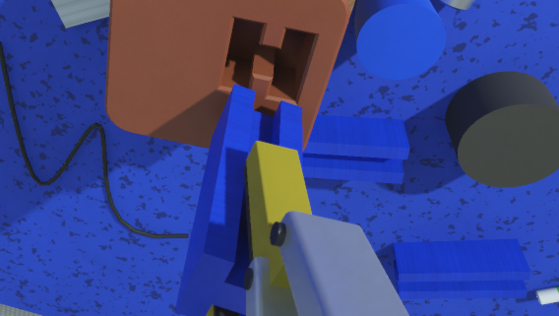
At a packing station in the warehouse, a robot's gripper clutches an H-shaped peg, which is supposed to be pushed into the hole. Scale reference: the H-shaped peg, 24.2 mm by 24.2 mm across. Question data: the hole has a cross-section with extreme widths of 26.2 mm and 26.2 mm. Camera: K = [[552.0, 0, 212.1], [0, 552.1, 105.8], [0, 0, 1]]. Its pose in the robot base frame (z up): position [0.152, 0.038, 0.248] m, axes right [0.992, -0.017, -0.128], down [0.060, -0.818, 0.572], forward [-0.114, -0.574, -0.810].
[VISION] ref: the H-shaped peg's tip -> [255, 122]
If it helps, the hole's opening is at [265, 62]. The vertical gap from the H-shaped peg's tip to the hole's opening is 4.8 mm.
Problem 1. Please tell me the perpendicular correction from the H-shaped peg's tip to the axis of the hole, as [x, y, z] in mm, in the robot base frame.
[2.5, 21.3, 0.0]
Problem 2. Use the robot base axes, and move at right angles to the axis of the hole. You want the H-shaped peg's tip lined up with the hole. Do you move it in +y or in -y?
+y
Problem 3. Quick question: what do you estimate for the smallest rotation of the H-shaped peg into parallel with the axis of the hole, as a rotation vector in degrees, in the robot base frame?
[1, 0, 0]
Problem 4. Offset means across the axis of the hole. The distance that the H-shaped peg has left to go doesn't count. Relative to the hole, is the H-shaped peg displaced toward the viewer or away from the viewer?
Away from the viewer
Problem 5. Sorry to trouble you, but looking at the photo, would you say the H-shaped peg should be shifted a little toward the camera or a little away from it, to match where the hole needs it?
toward
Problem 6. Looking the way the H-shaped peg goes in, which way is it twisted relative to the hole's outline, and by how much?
Clockwise, 9°
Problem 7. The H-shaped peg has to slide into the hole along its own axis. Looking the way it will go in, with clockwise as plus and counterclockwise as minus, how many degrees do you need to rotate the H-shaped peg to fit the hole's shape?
-9°
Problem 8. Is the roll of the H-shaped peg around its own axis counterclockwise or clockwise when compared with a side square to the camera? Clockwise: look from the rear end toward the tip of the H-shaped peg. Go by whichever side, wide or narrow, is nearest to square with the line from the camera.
Clockwise
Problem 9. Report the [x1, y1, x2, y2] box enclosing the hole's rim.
[220, 21, 314, 100]
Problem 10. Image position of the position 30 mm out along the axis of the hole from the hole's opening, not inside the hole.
[260, 116]
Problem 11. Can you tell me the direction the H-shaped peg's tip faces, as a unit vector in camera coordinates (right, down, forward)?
[0.13, -0.56, 0.82]
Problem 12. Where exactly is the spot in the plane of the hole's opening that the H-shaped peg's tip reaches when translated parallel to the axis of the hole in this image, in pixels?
[256, 114]
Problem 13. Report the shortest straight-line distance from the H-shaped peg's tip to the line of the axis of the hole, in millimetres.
21.4 mm
